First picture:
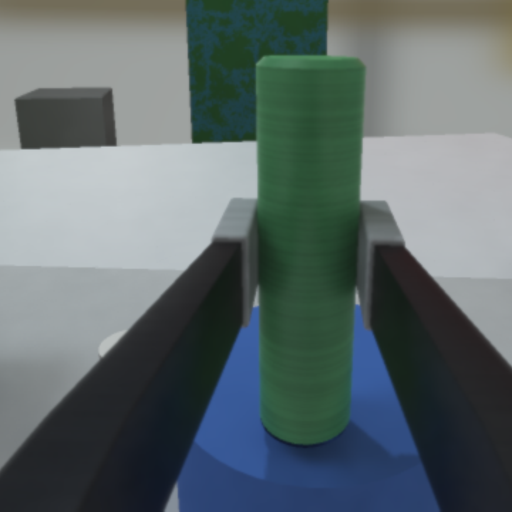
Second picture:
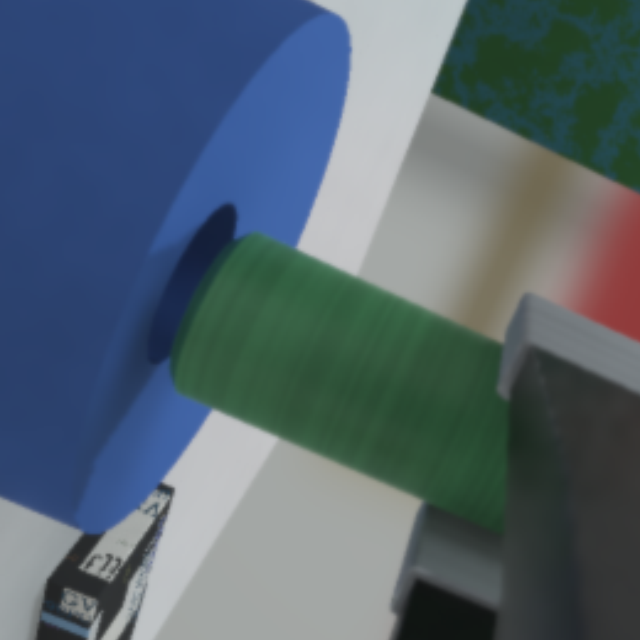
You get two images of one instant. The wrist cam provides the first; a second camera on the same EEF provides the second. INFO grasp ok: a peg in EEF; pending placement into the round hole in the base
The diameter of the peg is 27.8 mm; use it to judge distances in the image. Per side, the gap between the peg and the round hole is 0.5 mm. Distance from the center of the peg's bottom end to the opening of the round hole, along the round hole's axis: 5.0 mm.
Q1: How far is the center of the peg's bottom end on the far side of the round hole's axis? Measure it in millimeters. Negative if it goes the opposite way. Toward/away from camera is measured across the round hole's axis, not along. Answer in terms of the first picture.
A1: -6.6
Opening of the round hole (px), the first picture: (304, 413)
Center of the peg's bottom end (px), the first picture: (304, 414)
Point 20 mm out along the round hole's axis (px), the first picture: (305, 359)
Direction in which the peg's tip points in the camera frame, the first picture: [-0.01, 0.96, 0.27]
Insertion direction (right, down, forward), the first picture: [-0.01, 0.96, 0.27]
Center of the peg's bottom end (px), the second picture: (208, 307)
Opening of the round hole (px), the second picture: (194, 283)
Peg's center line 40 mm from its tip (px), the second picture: (444, 412)
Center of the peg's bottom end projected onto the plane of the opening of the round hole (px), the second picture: (178, 293)
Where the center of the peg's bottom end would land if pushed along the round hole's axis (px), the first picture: (304, 428)

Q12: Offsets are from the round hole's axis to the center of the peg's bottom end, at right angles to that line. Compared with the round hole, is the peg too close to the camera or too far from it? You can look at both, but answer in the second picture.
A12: Too close
